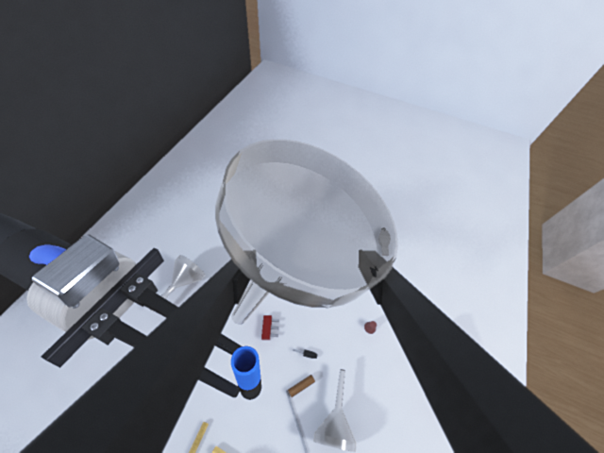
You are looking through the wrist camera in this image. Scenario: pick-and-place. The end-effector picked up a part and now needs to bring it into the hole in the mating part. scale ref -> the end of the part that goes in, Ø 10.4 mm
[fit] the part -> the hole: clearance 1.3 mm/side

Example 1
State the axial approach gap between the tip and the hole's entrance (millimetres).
30.3 mm

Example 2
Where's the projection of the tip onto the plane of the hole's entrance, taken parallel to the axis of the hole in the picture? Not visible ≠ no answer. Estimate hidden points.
[243, 337]

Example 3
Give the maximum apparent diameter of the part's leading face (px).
16 px

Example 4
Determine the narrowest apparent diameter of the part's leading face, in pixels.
15 px

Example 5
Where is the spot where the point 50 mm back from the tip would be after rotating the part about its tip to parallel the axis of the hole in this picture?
[229, 264]

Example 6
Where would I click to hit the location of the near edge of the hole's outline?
[247, 371]

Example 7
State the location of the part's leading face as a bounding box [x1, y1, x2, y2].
[231, 309, 247, 324]

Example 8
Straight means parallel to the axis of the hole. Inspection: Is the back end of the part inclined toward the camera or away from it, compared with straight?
The back end is inclined 8° toward the camera.

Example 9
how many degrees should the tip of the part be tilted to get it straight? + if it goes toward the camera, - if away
+8°

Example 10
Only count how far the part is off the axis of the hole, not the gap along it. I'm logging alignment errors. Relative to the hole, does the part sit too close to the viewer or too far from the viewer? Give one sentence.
It sits too far from the viewer.

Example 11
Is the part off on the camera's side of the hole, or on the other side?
the other side

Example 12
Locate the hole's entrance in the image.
[244, 360]

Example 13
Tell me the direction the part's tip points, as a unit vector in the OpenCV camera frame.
[-0.40, 0.57, 0.71]

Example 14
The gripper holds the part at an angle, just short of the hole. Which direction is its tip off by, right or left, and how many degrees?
Left, 18 degrees

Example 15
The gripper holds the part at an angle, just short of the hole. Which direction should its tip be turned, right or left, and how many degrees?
Right, 18 degrees

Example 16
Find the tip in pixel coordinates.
[239, 316]
